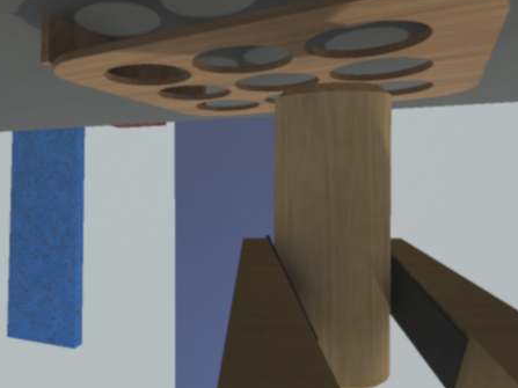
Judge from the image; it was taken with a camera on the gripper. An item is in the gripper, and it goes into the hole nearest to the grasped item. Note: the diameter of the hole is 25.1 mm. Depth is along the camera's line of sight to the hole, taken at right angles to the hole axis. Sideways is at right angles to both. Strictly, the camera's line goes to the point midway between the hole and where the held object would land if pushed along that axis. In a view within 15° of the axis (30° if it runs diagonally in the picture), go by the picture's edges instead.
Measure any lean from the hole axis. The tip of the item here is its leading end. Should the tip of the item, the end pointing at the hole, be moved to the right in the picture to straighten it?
No
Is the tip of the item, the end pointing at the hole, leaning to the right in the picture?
Yes
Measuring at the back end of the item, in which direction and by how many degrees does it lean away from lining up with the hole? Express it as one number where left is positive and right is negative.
+2°
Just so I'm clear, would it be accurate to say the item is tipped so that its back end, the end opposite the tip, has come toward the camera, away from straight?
No
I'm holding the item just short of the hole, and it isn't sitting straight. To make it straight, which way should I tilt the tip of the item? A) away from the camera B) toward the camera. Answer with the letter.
A
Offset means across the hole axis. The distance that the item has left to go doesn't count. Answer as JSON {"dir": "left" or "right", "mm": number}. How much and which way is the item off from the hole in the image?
{"dir": "left", "mm": 7}
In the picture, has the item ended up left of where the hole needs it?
Yes
